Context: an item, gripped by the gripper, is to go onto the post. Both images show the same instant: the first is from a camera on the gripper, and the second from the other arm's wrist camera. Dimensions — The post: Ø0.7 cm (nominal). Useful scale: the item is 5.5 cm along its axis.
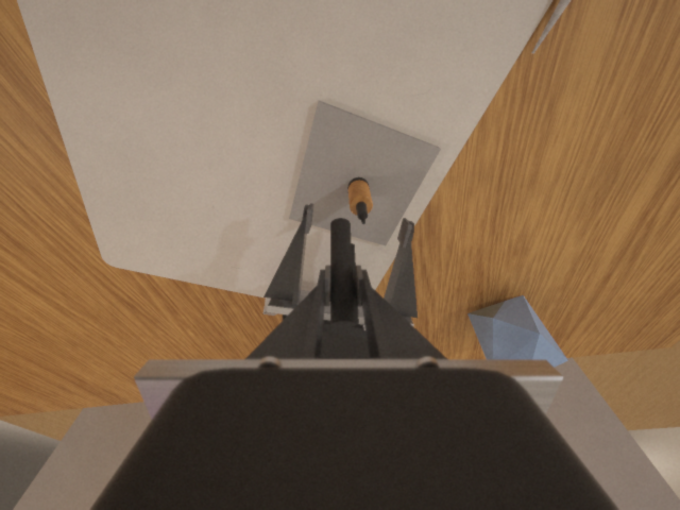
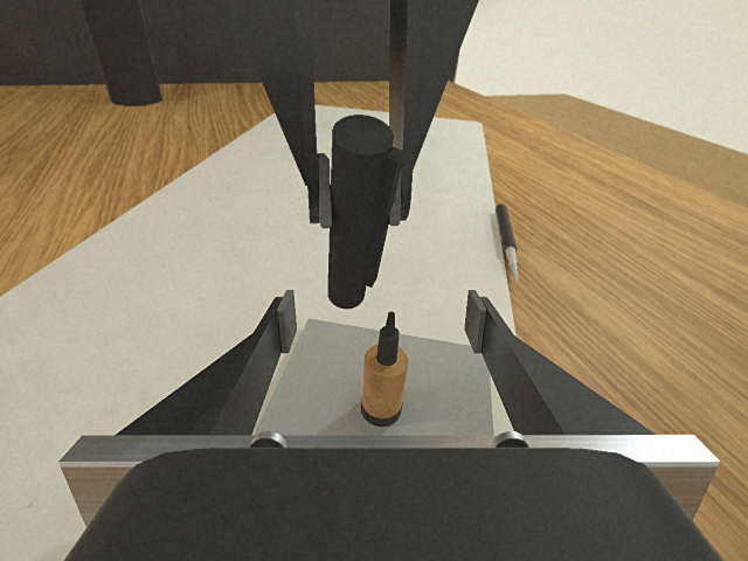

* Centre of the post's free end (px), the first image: [363, 222]
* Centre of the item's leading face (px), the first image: [340, 223]
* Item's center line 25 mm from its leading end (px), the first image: [341, 264]
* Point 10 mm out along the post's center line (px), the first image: [365, 232]
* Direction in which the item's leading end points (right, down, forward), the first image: [-0.02, -0.87, 0.50]
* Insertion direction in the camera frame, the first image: [-0.01, -0.64, 0.77]
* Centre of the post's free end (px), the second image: [391, 313]
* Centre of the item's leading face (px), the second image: [346, 293]
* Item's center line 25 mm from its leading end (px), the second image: [351, 240]
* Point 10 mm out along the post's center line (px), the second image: [394, 287]
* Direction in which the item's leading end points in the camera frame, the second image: [-0.11, 0.54, 0.84]
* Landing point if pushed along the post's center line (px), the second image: [346, 309]
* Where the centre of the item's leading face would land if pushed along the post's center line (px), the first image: [340, 218]
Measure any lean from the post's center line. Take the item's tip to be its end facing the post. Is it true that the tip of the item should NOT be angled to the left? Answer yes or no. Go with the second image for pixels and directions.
yes
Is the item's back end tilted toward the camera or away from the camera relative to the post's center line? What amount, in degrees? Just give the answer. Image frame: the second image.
20 degrees toward
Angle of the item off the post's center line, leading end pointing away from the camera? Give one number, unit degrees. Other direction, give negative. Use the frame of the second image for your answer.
20
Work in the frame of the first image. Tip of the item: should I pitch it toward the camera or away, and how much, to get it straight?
Away, 20°
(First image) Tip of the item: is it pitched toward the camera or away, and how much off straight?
Toward, 20°
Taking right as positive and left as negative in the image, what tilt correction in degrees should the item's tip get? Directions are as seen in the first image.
-2°
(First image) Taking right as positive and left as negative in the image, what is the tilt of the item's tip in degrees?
2°
